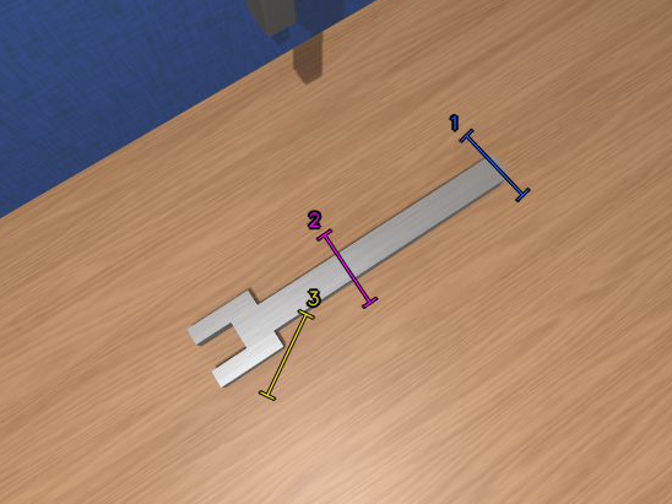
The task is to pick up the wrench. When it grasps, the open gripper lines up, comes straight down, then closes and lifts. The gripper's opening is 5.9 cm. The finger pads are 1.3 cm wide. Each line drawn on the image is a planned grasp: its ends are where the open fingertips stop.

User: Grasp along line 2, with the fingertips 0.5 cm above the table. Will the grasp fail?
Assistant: No
